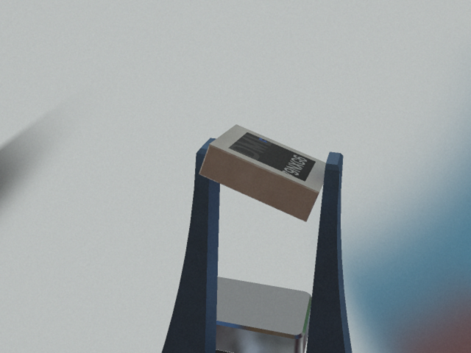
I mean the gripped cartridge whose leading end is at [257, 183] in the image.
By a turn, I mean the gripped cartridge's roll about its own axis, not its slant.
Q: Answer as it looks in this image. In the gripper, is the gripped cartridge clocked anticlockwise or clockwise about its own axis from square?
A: clockwise

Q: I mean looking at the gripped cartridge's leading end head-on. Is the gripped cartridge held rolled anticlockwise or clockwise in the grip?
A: clockwise
